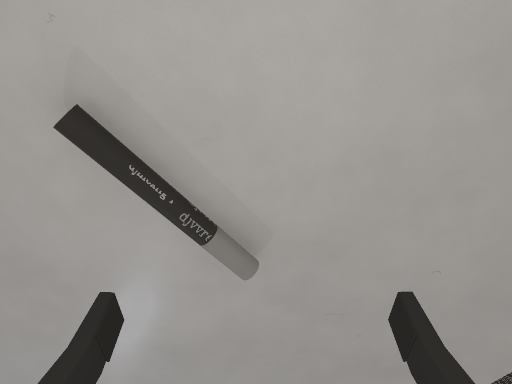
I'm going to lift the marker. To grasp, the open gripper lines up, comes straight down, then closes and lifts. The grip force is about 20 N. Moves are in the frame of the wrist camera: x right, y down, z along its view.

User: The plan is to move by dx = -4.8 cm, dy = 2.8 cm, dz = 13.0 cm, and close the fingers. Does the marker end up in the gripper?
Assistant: No.

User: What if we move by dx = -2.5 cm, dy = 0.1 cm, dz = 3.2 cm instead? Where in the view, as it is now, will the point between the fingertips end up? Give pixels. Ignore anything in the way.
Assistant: (197, 283)
